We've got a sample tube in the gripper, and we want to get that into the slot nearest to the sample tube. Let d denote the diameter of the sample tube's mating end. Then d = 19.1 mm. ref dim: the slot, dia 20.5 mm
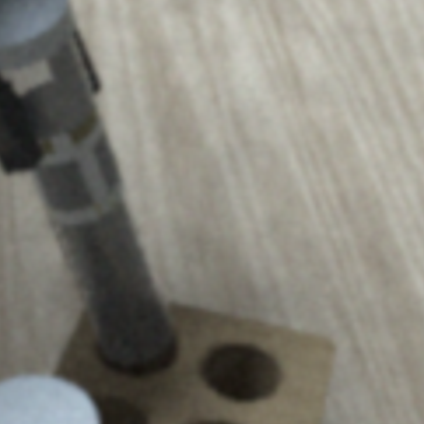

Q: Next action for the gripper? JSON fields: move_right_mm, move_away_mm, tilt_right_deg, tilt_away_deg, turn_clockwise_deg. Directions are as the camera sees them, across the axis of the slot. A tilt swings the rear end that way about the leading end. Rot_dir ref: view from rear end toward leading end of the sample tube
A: {"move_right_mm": 0.0, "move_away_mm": -0.6, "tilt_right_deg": 17, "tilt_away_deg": 7, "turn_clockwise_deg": 0}
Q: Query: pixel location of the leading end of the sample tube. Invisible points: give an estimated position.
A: (137, 335)
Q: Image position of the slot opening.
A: (137, 344)
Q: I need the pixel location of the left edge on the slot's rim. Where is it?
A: (96, 342)
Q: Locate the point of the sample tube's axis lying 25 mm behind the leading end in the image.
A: (113, 271)
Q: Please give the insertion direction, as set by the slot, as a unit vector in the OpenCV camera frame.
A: [-0.09, 0.82, 0.57]
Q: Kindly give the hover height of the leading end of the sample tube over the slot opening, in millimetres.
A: 2.8
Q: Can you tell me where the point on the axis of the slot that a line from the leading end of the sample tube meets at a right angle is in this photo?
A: (137, 337)
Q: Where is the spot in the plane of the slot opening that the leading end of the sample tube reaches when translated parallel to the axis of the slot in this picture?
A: (137, 343)
